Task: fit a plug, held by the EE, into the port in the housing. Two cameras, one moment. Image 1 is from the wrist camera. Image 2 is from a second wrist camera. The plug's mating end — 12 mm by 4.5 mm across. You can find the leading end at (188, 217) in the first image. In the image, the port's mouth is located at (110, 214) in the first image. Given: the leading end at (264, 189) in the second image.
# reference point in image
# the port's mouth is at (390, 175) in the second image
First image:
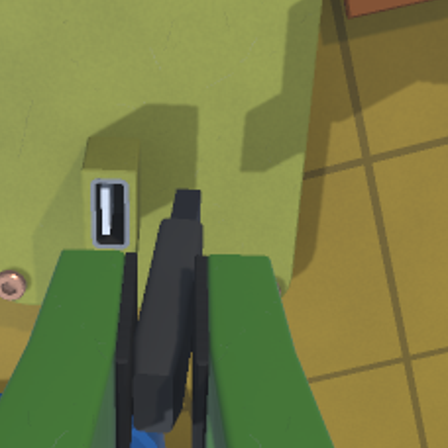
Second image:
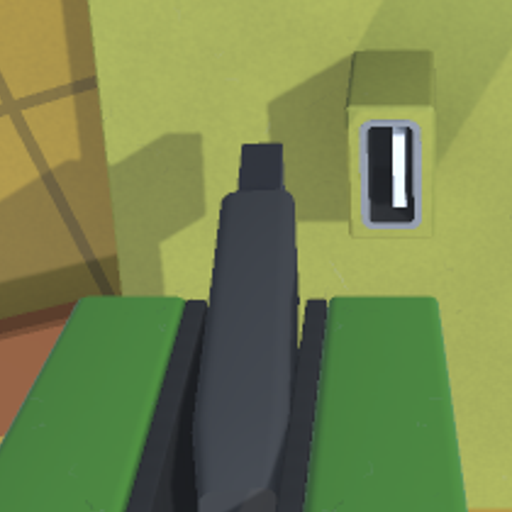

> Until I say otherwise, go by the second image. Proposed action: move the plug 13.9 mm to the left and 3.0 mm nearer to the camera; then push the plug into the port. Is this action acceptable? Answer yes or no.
No. That move goes the wrong way. Tilt the plug's back end 5° to the left and 3° further from the camera, pivoting on its leading end. Shift the plug 13.9 mm to the right and 3.0 mm nearer to the camera. Then push it straight in.
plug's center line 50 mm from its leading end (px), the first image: (154, 398)
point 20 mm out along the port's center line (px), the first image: (102, 273)
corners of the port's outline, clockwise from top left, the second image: (366, 126), (413, 126), (414, 222), (369, 223)
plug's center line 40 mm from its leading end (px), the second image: (248, 441)
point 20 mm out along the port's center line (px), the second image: (384, 286)
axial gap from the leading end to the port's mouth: 1.5 mm
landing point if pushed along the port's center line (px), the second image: (266, 182)
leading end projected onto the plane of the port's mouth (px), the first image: (188, 213)
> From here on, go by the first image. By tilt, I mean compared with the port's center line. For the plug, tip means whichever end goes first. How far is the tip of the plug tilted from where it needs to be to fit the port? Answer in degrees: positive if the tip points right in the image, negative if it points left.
+5°
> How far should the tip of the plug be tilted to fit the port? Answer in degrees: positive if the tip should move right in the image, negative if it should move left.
-5°
